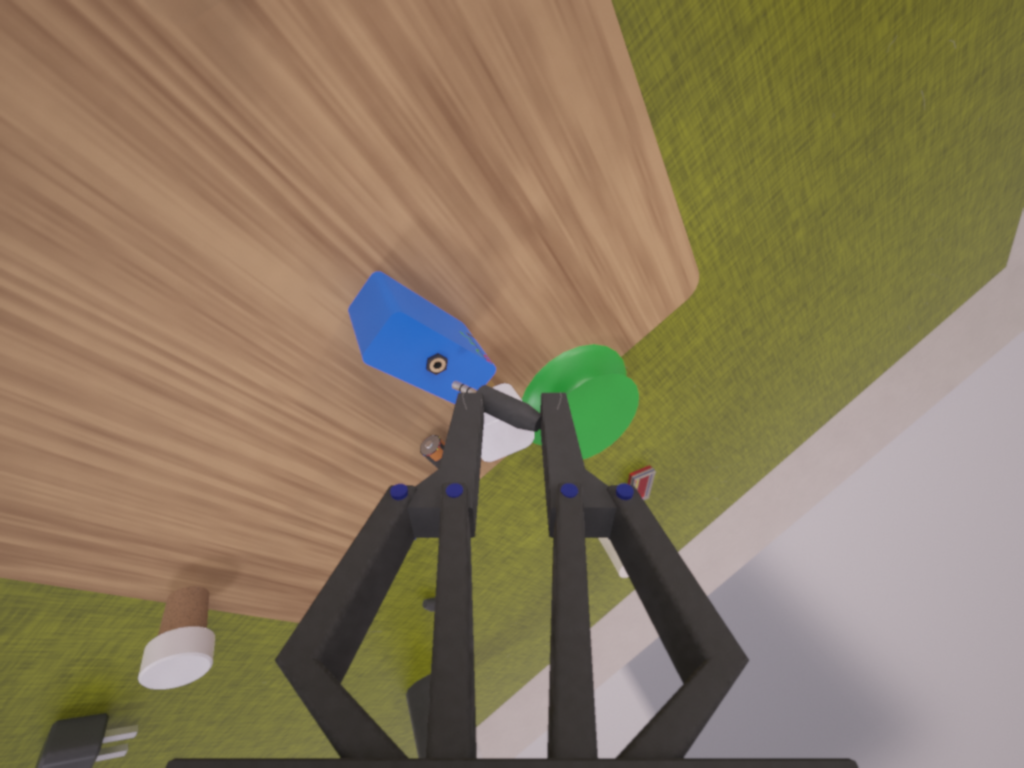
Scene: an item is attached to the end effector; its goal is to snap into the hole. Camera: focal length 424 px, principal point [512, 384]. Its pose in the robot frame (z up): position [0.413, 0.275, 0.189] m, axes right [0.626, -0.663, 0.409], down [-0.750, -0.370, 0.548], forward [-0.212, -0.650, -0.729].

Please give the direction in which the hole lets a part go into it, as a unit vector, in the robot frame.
[0.00, 0.00, -1.00]

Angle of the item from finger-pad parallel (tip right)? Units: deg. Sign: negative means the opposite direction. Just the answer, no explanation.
-55

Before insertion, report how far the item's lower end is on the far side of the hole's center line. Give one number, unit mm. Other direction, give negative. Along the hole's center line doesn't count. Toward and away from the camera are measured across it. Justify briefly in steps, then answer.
Tip at [453, 384], hole at [437, 365]
Gap along the axis ≈ 10.9 mm
Pushed straight in, it lands at [445, 369]
Its miss has a component of 7.9 px farther from the camera
Scale that way ≈ 1.95 px/mm
Offset = 7.9 / 1.95 = 4.1 mm
Answer: +4.1

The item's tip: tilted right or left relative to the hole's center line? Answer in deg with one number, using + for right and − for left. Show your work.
Tip at [453, 384]
30 mm back along its center line: [515, 412]
If it were straight, that would be at [480, 430]
The difference has a component of 40.2 px right
At about 2.78 px/mm, that's 40.2 / 2.78 = 14.5 mm
Its back end leans asin(14.5 / 30) = 29° that way, so its tip points left
Answer: -29

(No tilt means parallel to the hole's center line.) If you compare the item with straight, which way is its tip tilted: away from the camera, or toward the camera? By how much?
Toward the camera, 11 degrees

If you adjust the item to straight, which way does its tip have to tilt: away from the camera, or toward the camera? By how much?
Away from the camera, 11 degrees

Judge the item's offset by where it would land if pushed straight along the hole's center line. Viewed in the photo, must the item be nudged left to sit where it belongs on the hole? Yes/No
Yes

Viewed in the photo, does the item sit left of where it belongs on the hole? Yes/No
No

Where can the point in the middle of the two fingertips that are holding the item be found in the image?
[511, 407]

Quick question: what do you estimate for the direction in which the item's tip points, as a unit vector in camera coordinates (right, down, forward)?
[-0.82, -0.35, 0.46]
